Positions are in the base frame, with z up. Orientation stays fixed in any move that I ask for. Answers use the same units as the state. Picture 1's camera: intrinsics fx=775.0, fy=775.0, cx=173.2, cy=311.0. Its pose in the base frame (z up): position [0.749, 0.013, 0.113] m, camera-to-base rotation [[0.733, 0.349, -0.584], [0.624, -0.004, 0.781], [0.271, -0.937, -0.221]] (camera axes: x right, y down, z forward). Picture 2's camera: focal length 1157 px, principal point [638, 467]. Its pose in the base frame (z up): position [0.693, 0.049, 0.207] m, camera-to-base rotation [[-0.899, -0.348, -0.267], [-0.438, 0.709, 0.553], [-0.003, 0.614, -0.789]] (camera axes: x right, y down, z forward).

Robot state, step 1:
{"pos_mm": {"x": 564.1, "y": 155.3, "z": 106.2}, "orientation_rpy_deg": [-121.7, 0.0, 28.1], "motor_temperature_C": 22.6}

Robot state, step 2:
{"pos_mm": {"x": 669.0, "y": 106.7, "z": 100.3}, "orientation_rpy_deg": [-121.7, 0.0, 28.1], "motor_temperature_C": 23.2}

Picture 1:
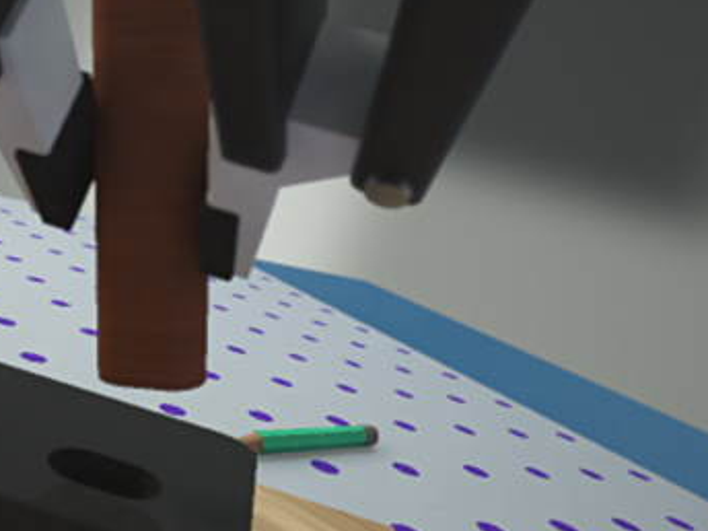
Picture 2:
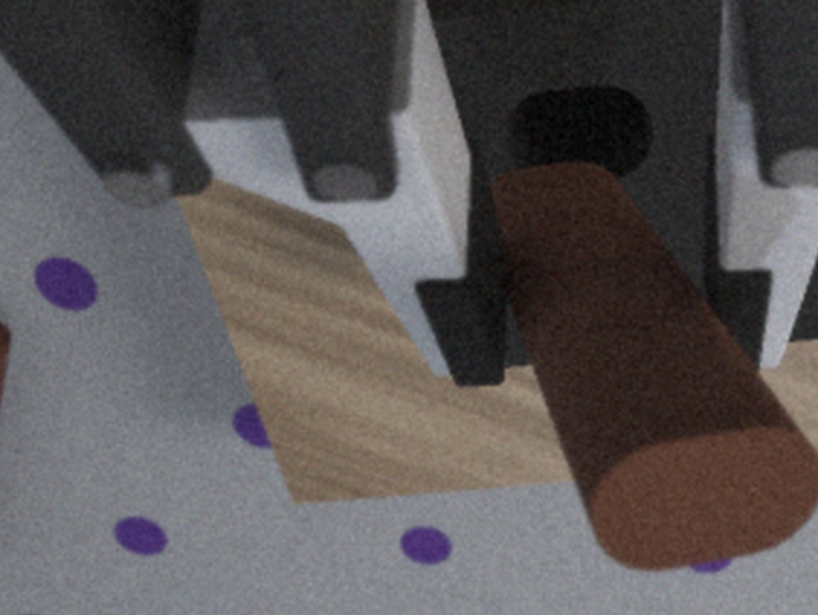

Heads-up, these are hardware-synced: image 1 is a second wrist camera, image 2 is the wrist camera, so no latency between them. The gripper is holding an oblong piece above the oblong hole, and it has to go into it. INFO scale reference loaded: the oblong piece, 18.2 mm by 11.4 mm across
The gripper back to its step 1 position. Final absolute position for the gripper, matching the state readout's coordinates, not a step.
{"x": 564.1, "y": 155.3, "z": 106.2}

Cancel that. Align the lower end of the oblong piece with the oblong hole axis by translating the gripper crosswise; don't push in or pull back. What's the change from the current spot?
{"x": -1.4, "y": -3.2, "z": 0.0}

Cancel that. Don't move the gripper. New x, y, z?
{"x": 669.0, "y": 106.7, "z": 100.3}
